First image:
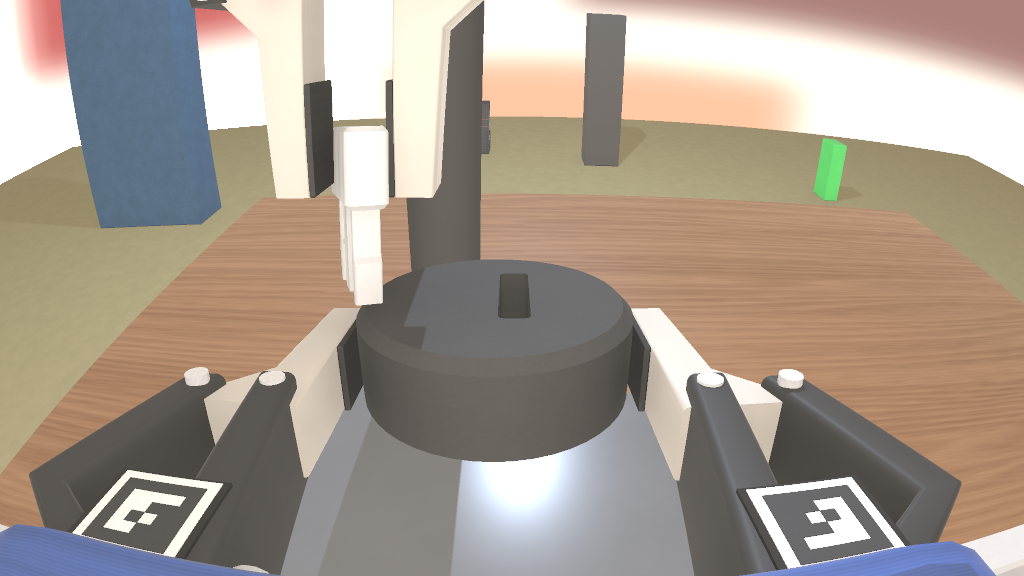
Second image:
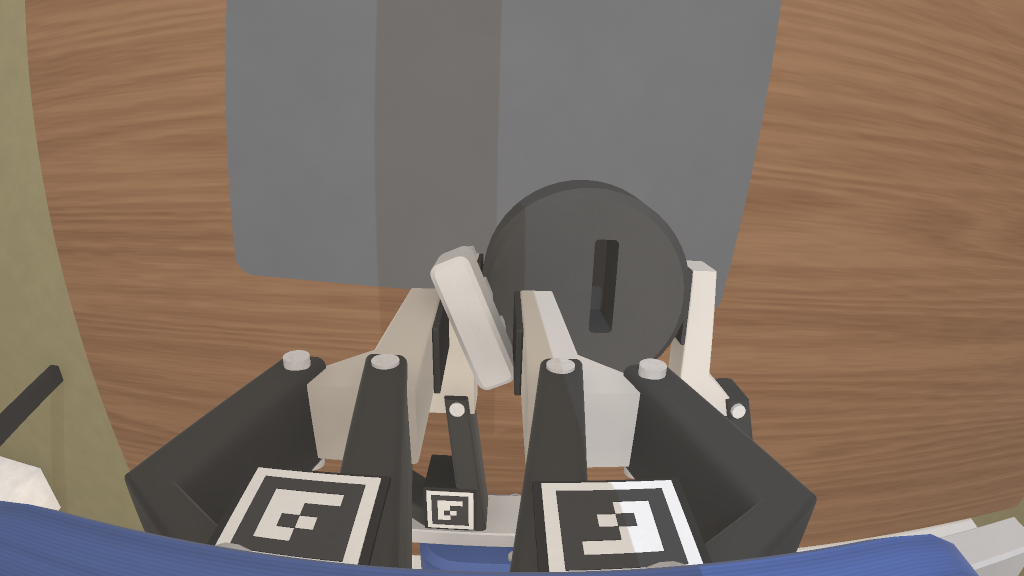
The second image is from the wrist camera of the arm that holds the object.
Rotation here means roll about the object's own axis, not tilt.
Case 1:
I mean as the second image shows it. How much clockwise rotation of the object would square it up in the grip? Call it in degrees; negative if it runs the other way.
23
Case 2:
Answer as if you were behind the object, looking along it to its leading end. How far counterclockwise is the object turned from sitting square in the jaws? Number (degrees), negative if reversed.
23
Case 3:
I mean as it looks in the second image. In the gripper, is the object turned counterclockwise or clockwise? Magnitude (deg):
counterclockwise, 23°
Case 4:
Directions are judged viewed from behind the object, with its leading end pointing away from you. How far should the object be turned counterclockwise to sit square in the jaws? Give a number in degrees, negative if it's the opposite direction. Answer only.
-23
